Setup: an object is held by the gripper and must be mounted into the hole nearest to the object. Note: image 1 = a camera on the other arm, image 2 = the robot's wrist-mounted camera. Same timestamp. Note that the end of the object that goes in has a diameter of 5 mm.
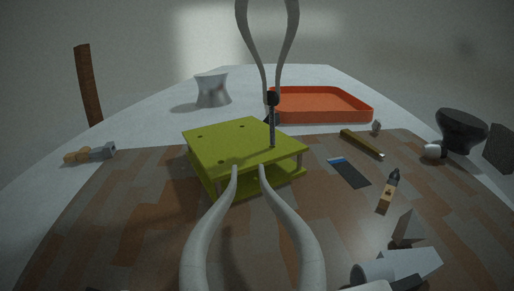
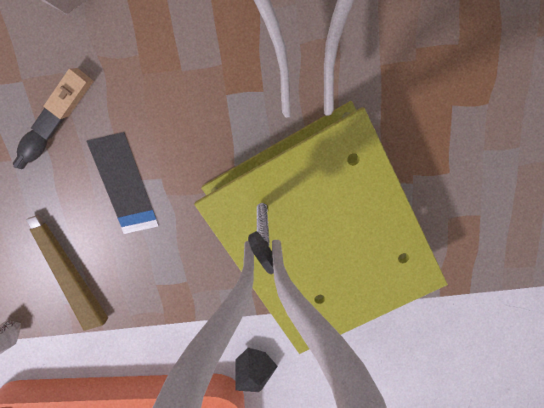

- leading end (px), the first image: x=272, y=144
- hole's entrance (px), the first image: x=272, y=146
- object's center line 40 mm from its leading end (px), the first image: x=271, y=98
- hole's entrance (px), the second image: x=262, y=208
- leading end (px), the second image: x=261, y=207
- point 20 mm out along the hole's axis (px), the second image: x=263, y=226
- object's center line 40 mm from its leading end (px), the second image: x=263, y=253
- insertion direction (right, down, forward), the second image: [-0.03, -0.36, 0.93]
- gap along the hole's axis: 2.9 mm
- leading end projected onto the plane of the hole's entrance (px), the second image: x=261, y=205
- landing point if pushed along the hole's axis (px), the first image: x=272, y=147
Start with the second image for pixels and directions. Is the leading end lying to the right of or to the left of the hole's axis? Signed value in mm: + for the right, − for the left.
-0.4
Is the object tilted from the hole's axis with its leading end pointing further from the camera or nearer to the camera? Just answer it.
nearer
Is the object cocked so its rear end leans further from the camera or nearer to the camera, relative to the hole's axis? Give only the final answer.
further
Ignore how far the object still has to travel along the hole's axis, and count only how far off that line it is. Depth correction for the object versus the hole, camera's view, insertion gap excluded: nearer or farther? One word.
farther
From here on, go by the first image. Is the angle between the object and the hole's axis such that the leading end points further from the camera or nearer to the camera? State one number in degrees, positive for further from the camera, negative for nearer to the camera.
-3
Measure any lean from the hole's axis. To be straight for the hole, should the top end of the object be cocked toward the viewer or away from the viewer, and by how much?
Toward the viewer, 3°
